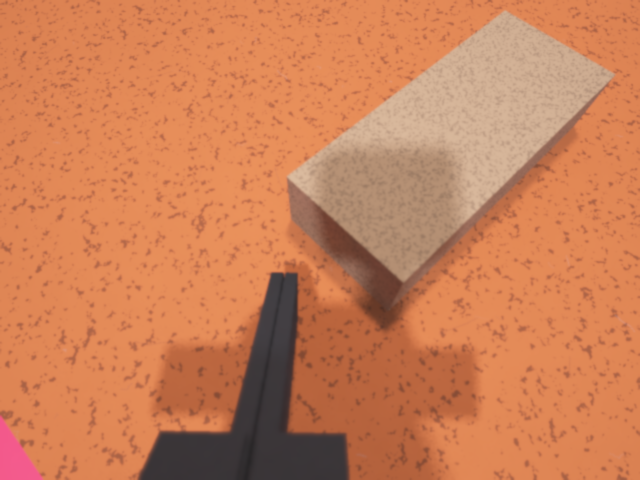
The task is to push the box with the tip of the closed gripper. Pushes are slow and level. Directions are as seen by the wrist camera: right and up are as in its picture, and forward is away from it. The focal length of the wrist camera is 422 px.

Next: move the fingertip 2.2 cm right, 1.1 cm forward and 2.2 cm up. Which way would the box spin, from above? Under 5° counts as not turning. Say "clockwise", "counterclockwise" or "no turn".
no turn

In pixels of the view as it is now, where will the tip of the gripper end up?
(351, 226)
